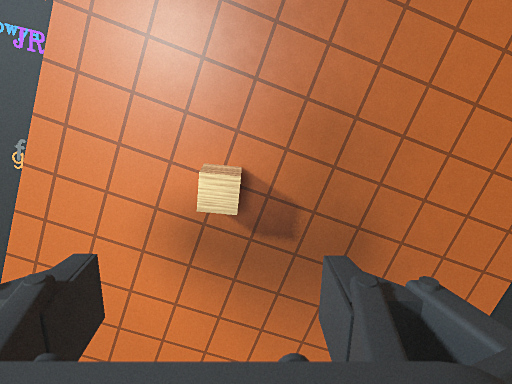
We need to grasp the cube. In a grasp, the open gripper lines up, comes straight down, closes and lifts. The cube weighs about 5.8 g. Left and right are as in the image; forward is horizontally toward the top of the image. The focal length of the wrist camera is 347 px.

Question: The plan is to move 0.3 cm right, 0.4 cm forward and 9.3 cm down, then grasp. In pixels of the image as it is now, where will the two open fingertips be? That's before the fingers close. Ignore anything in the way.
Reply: (173, 187) and (292, 189)

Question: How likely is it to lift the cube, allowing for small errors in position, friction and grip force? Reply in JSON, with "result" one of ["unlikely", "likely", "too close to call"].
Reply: {"result": "likely"}

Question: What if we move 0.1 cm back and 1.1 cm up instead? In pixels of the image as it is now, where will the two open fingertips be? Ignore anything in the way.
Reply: (85, 311) and (328, 311)
